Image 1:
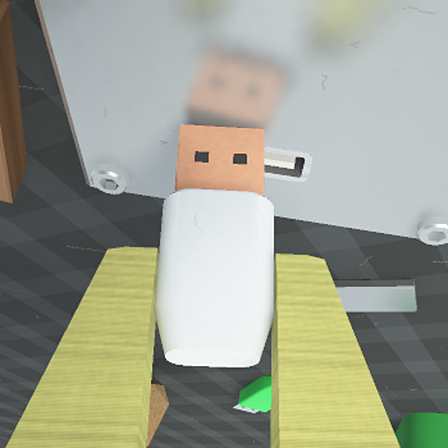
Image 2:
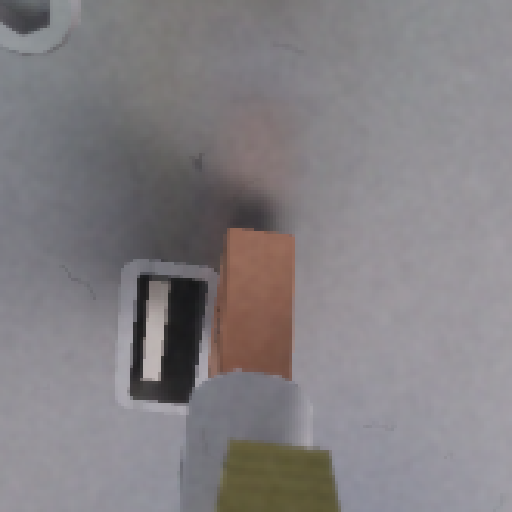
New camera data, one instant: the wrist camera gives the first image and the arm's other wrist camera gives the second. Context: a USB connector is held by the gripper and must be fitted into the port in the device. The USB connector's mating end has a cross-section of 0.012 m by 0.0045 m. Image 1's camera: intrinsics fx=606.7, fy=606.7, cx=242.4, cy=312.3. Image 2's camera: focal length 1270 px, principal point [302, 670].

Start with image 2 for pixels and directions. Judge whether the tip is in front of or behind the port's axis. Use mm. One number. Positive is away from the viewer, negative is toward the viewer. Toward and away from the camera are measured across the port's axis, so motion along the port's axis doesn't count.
-6

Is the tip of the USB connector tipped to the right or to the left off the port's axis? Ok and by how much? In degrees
1° right

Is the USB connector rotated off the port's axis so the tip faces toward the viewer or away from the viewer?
Toward

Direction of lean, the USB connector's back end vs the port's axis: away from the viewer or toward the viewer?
Away

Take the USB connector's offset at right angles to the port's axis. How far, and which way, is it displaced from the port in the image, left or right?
6 mm right

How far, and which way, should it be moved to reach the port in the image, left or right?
6 mm left

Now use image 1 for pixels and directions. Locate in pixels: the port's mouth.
[263, 161]

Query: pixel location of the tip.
[221, 136]

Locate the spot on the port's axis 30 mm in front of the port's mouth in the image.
[233, 341]

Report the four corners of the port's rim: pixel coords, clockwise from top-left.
[223, 144], [305, 157], [300, 177], [222, 165]

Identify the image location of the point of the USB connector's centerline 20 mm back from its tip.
[216, 256]

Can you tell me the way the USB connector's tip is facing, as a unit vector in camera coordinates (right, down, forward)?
[0.02, -0.91, 0.41]

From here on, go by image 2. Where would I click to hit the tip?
[250, 291]

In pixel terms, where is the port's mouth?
[166, 342]

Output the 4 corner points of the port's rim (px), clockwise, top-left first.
[137, 271], [208, 279], [192, 405], [128, 398]

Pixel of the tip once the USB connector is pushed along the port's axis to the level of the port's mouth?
[250, 282]

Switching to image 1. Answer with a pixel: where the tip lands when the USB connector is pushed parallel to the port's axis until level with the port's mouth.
[222, 131]
